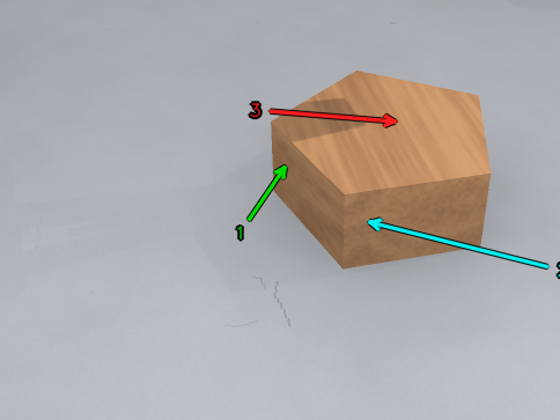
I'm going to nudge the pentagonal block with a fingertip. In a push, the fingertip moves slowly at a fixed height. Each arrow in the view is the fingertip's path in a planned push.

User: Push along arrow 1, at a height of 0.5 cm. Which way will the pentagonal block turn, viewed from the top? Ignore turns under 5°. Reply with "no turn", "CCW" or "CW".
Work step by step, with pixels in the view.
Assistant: The push goes from (249, 219) to (284, 167).
In the view, it goes mostly up.
The center of mass is at (385, 163). Projected to the push's height, it's at (384, 186).
The push's line passes left of the center of mass.
Pushing up, left of the center of mass, turns it clockwise.
Answer: CW
